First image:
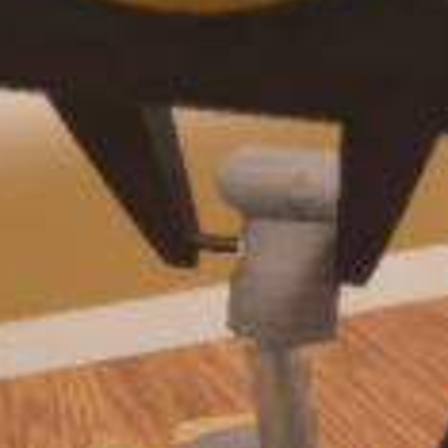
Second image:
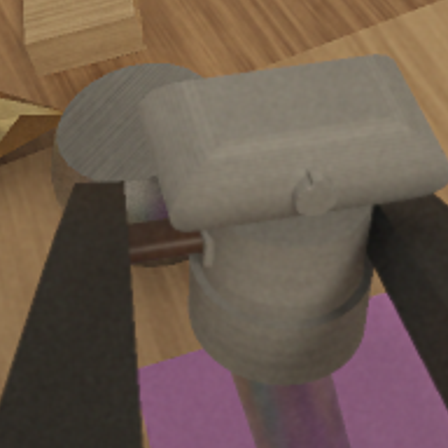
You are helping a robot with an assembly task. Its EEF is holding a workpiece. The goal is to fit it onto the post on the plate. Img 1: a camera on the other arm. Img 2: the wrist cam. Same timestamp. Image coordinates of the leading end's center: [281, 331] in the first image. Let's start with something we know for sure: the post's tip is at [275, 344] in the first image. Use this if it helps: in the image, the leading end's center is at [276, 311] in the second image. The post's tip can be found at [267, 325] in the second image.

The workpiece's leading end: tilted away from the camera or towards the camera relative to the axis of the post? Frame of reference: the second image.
away
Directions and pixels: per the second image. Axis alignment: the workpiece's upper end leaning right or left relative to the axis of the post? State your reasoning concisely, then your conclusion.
Leading end at [276, 311]
30 mm back along its center line: [289, 139]
If it were straight, that would be at [228, 146]
The difference has a component of 61.1 px right
At about 9.05 px/mm, that's 61.1 / 9.05 = 6.8 mm
Its upper end leans asin(6.8 / 30) = 13° that way, so its leading end points left
So: right
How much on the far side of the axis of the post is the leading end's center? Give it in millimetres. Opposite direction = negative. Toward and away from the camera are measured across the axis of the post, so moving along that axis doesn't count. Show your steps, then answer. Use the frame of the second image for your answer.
The second image: leading end at [276, 311], post at [267, 325]
The first image: leading end at [281, 331], post at [275, 344]
Let g be the gap along the axis, d the offset away from the second image's camera, and s the offset to the right in the second image
s ≈ 1.5 mm
In the second image it looks 1.3 mm out along the axis: 0.61 g + 0.79 d - 0.01 s = 1.3
In the first image it looks 2.4 mm out along the axis: 0.97 g + 0.23 d = 2.4
Solving: g = 2.5 mm, d = -0.3 mm
So: -0.3
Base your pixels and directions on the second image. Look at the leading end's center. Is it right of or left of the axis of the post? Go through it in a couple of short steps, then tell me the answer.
Leading end at [276, 311], post at [267, 325]
Gap along the axis ≈ 2.6 mm
Pushed straight on, it lands at [279, 324]
Its miss has a component of 12.1 px right
Scale that way ≈ 7.92 px/mm
Offset = 12.1 / 7.92 = 1.5 mm
So: right
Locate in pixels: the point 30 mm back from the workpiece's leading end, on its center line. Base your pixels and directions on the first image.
[294, 182]
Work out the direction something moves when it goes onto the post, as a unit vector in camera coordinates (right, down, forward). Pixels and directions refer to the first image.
[0.11, 0.98, 0.15]
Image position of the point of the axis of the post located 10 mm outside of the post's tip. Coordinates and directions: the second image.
[252, 275]
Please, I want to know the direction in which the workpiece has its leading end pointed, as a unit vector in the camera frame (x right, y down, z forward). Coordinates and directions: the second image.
[0.05, 0.78, 0.62]
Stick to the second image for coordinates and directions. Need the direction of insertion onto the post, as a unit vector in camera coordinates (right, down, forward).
[0.28, 0.75, 0.60]
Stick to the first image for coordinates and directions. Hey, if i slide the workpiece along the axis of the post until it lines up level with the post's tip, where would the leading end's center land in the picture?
[283, 343]
